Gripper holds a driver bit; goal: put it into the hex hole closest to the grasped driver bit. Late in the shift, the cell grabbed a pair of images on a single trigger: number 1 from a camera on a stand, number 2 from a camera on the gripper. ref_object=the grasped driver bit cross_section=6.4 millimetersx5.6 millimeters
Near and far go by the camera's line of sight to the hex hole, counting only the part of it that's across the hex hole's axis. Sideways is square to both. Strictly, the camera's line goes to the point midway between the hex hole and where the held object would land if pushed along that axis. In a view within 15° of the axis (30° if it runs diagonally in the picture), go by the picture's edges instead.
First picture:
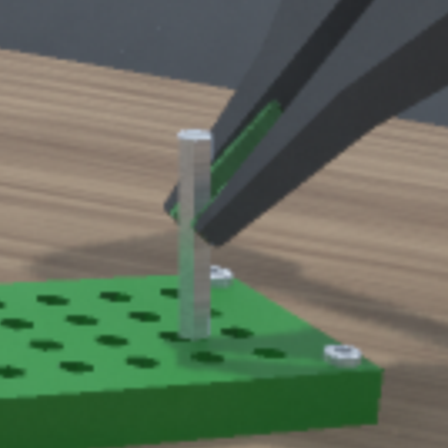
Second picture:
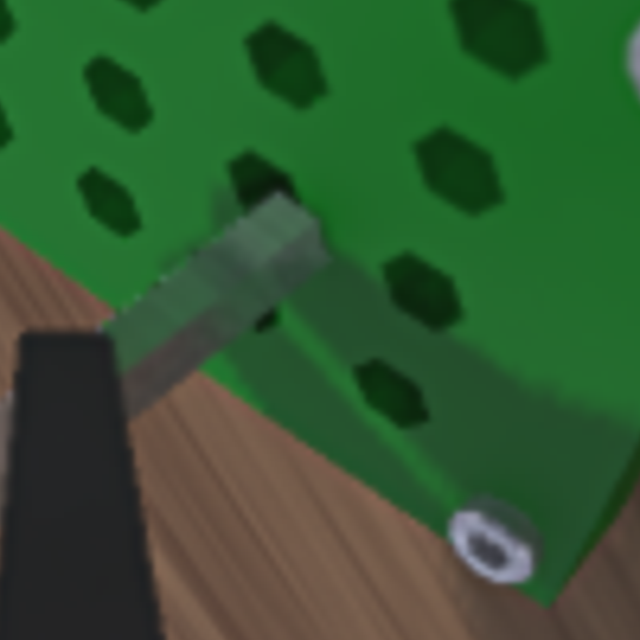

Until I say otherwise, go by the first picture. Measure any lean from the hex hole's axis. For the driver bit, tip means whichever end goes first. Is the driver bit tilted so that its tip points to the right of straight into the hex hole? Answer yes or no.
yes
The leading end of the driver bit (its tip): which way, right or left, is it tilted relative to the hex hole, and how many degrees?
Right, 5°
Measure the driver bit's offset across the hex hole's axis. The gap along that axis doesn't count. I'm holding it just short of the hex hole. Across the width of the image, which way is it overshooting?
To the right.
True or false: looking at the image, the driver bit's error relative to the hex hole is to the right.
True
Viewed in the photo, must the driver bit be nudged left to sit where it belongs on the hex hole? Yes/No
Yes
